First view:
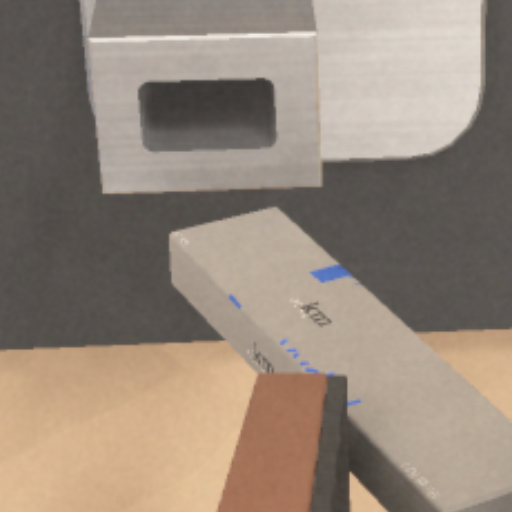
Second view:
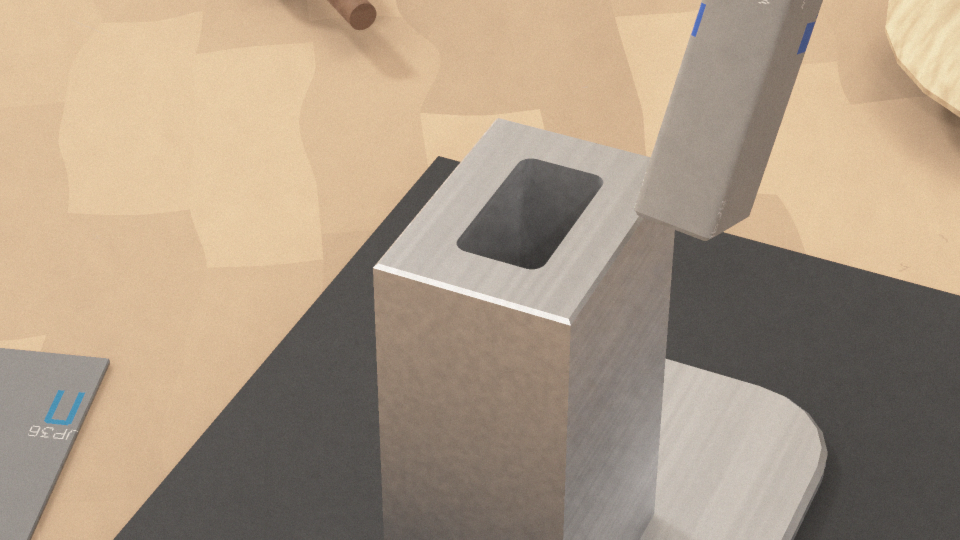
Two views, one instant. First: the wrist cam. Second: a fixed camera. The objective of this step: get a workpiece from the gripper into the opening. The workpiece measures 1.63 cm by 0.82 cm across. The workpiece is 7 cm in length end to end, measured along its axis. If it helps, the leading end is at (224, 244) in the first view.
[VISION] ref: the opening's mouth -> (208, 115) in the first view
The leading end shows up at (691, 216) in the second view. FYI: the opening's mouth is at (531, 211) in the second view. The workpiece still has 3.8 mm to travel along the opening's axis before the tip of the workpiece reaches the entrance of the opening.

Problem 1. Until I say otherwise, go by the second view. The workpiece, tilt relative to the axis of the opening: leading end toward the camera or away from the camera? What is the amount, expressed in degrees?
22° toward
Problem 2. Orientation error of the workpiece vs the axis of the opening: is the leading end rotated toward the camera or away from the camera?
toward
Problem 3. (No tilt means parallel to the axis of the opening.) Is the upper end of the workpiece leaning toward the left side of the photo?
No
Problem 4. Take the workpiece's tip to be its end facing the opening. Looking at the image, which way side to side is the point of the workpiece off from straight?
Left
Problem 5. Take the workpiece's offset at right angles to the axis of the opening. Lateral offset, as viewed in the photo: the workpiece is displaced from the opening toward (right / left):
Right
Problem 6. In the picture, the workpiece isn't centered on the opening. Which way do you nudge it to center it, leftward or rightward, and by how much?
Leftward, 16.2 mm
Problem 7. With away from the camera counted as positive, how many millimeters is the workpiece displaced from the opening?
-4.8 mm
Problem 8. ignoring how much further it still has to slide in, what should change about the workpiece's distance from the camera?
make it farther
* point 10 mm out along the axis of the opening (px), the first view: (207, 141)
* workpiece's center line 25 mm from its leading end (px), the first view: (311, 330)
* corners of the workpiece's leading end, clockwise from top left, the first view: (170, 233), (274, 208), (275, 254), (173, 281)
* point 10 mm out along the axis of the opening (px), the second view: (532, 130)
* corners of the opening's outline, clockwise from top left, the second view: (523, 155), (607, 177), (539, 272), (451, 247)
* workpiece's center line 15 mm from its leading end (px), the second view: (739, 73)
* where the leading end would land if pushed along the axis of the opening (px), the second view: (689, 247)
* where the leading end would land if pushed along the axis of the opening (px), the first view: (224, 233)
